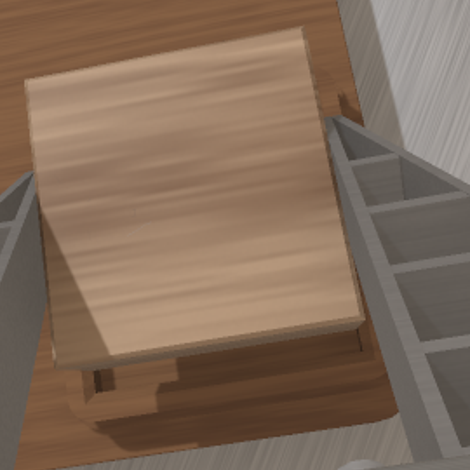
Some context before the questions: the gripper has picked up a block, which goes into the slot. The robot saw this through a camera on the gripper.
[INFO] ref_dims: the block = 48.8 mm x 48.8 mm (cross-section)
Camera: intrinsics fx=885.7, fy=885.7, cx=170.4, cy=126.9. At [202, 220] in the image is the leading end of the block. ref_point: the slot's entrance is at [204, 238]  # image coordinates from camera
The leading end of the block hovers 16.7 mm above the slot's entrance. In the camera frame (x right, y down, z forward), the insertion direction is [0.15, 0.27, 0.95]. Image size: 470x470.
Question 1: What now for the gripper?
It's lined up and straight, so push it straight in.
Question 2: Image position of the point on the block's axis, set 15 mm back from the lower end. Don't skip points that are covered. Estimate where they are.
[192, 206]
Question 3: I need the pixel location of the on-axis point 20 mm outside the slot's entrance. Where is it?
[193, 222]
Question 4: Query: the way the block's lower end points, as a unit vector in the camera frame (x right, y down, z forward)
[0.15, 0.27, 0.95]
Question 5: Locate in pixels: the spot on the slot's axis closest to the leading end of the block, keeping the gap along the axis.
[195, 225]
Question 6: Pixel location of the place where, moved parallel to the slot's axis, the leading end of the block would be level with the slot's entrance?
[211, 233]
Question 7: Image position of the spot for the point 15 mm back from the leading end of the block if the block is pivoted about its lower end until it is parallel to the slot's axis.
[192, 206]
